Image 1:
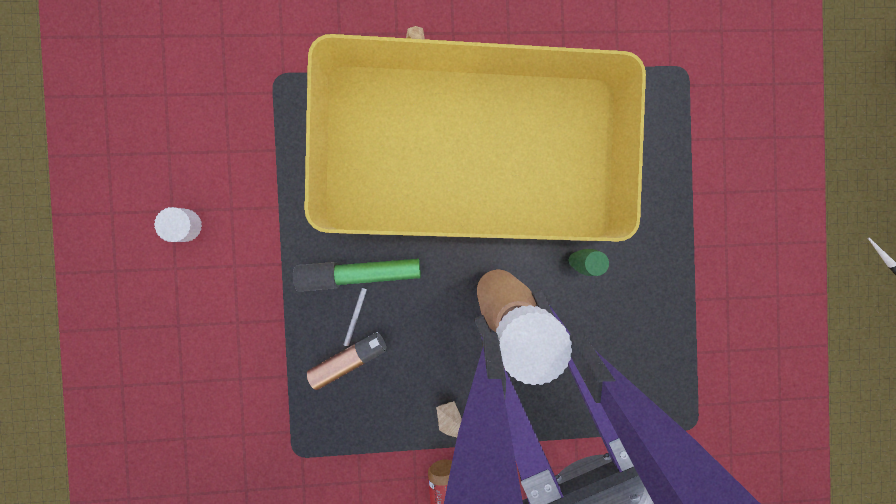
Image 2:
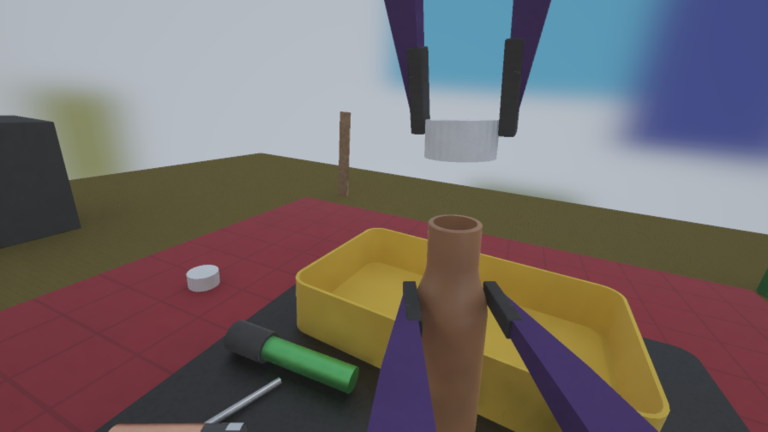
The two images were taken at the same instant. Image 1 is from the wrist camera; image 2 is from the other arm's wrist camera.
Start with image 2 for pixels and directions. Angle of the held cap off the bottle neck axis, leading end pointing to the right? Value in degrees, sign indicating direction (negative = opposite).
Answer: 0
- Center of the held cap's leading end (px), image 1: (528, 338)
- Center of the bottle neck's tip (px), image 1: (518, 323)
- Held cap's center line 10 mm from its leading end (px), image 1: (533, 345)
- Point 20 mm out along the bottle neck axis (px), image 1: (525, 334)
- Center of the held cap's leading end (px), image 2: (459, 157)
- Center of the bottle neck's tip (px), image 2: (455, 222)
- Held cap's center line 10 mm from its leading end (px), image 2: (461, 131)
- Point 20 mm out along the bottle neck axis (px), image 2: (458, 175)
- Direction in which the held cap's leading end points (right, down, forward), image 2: [0.00, 0.96, 0.29]
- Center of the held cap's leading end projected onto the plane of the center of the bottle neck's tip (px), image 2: (455, 222)
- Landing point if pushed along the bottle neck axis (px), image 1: (518, 322)
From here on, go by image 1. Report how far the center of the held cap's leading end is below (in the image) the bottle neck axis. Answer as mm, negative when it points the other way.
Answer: 0
